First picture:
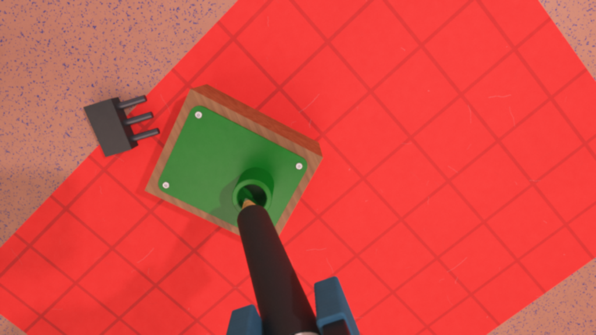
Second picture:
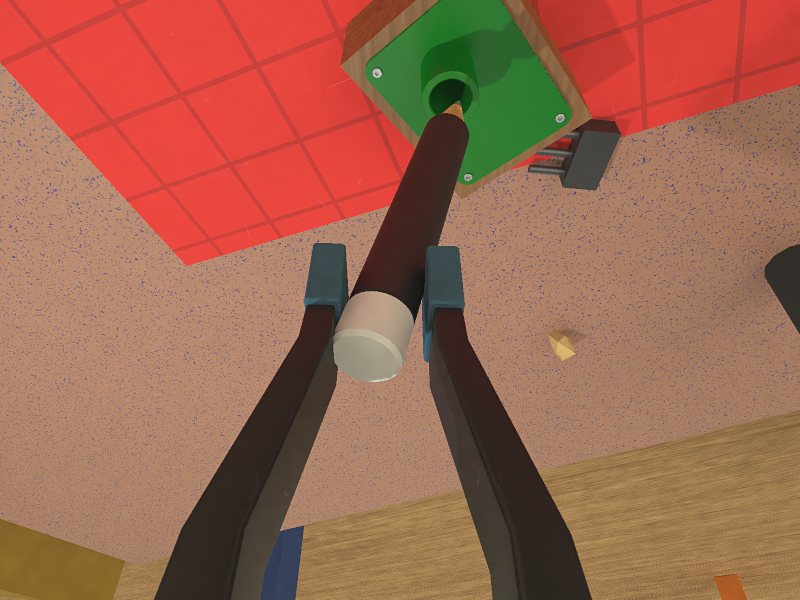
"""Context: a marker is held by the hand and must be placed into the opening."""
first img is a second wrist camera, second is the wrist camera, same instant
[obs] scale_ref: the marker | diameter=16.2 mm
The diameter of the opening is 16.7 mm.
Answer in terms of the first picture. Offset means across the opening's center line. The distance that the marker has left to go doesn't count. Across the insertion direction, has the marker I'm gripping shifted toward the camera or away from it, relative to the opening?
It has shifted away from the camera.

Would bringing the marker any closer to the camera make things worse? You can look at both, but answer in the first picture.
No

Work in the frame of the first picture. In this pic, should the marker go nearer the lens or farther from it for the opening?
Nearer

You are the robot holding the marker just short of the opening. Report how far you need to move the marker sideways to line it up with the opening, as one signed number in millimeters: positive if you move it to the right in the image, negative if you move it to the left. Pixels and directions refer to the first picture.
+2.8 mm

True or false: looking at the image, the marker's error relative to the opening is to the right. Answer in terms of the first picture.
False

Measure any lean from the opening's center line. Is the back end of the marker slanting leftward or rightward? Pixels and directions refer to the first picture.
It slants rightward.

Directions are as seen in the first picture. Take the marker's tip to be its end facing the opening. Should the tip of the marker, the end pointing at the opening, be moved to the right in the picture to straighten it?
Yes

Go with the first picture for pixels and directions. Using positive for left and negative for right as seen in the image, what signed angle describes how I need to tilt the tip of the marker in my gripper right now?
-13.1°
